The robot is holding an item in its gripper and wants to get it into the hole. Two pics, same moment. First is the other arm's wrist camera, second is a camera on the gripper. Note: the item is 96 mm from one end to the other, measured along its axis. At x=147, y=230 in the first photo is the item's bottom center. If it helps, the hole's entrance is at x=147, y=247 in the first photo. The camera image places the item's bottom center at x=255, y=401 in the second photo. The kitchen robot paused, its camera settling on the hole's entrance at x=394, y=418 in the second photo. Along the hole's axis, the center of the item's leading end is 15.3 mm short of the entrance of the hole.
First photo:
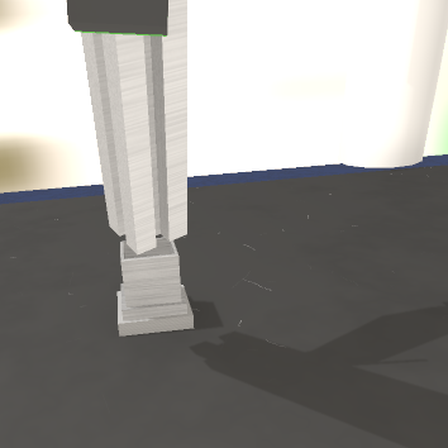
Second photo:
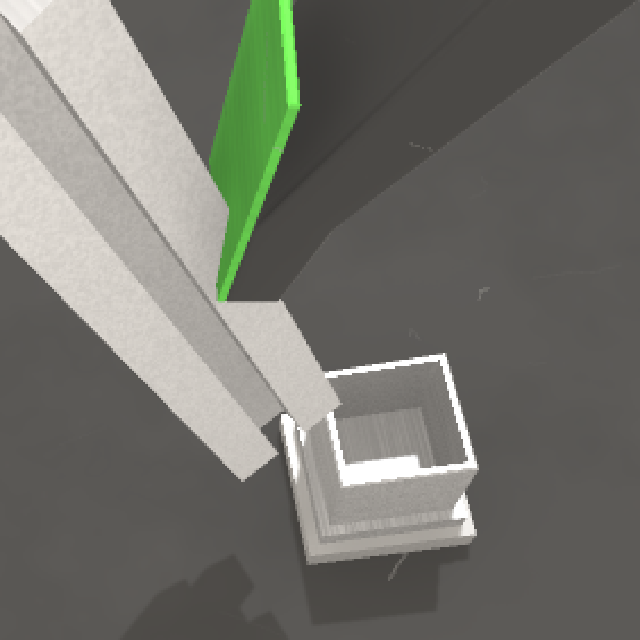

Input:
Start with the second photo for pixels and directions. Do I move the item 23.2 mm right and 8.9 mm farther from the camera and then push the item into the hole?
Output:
No. Swing the item's top 16° right and 7° farther from the camera, pivoting on its bottom. Roll it 26° clockwise, as seen from its top. Then make that move, and guide it straight in.
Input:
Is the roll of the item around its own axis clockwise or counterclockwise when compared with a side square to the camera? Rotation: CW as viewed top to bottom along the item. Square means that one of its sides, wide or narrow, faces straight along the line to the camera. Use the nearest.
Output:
Counterclockwise
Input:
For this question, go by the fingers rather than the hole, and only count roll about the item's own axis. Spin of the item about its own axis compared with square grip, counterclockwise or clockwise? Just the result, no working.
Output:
Counterclockwise
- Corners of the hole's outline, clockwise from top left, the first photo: x=123, y=242, x=169, y=237, x=174, y=253, x=123, y=258
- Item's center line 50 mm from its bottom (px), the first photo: x=136, y=78
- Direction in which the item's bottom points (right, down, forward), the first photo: [0.03, 0.69, 0.72]
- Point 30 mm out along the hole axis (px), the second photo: x=425, y=335
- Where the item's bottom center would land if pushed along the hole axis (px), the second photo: x=253, y=438
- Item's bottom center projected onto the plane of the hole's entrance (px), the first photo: x=151, y=270
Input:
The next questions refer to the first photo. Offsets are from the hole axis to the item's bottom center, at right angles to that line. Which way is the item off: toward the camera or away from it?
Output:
Toward the camera, 24.8 mm.
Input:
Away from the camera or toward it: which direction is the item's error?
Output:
Toward the camera.
